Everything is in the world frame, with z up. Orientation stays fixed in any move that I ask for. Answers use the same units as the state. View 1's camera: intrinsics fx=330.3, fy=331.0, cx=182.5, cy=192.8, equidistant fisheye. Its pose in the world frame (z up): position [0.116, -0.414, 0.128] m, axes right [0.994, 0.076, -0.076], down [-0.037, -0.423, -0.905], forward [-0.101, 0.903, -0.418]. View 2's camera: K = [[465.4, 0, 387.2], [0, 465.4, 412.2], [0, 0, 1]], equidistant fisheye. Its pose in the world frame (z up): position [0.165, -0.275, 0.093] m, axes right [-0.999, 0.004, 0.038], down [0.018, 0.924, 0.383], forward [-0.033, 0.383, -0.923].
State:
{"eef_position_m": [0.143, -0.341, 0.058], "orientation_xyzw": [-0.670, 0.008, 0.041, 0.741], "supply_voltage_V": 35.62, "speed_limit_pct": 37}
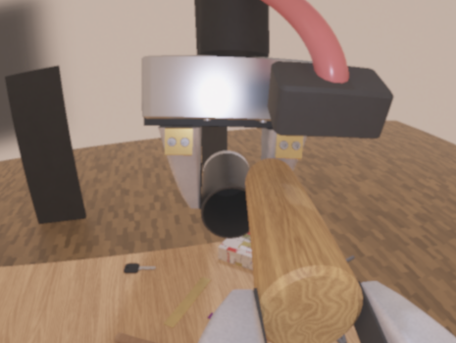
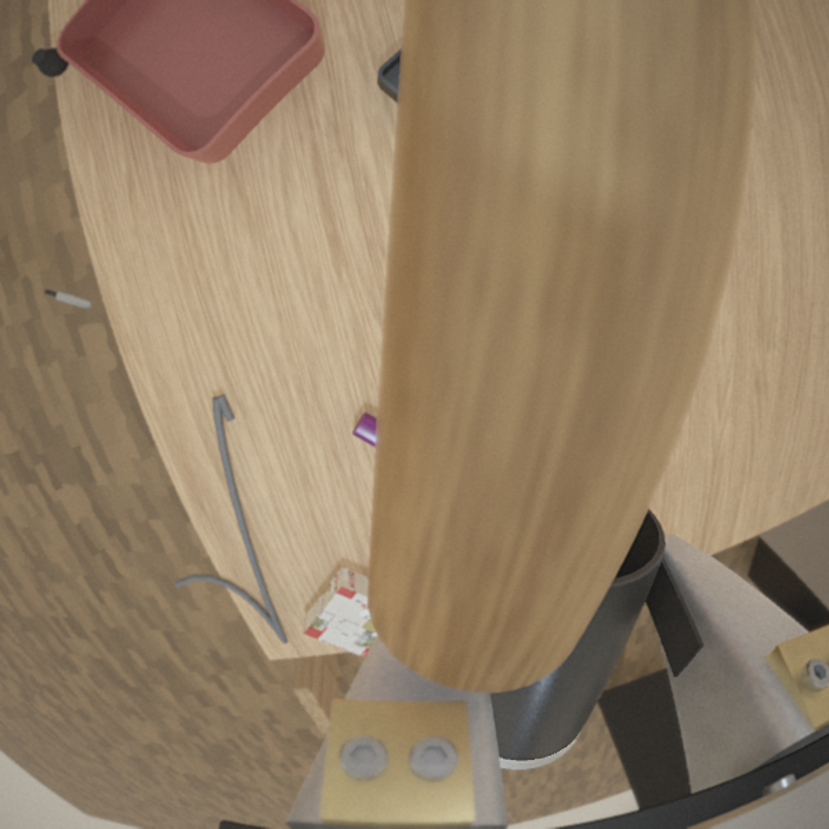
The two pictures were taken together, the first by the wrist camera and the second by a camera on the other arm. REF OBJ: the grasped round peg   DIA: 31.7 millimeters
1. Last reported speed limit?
37%
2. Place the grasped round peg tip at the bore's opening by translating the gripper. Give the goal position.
[0.118, -0.338, 0.035]
